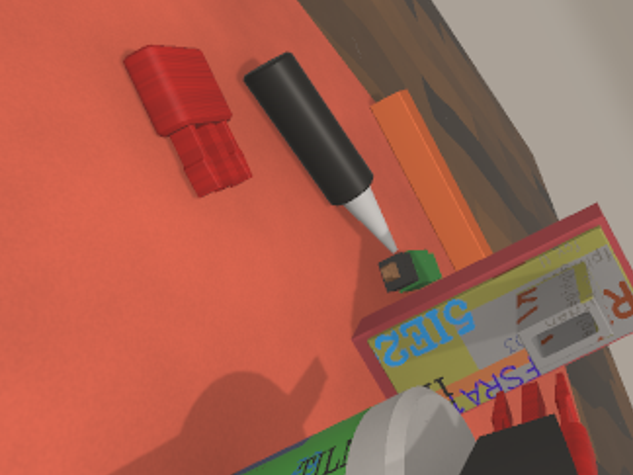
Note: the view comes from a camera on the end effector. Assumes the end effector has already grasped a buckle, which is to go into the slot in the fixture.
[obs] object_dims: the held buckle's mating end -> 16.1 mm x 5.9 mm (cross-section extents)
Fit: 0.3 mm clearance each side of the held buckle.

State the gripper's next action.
Tilt the buckle's back end 4° further from the camera, pivoting on its tip. Twist it 9° anticlockwise, as seen from its back end. Move the buckle 8.3 mm to the right and 3.4 mm further from the camera. Then push it straight in.
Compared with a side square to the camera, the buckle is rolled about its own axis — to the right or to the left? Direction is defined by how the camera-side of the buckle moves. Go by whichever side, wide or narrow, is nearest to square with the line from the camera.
Left
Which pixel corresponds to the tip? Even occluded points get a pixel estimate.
[533, 395]
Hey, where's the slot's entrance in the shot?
[565, 334]
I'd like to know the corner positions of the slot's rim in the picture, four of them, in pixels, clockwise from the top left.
[530, 338], [589, 309], [600, 331], [541, 359]
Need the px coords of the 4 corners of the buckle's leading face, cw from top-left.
[496, 392], [562, 371], [571, 398], [505, 418]
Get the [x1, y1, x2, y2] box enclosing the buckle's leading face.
[496, 371, 571, 418]
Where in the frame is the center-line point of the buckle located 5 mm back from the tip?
[534, 411]
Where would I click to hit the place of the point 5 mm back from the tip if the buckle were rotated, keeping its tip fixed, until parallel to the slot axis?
[534, 413]
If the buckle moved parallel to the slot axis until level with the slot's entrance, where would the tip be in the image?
[531, 324]
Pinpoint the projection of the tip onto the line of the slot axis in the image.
[575, 407]
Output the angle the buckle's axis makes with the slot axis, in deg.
4
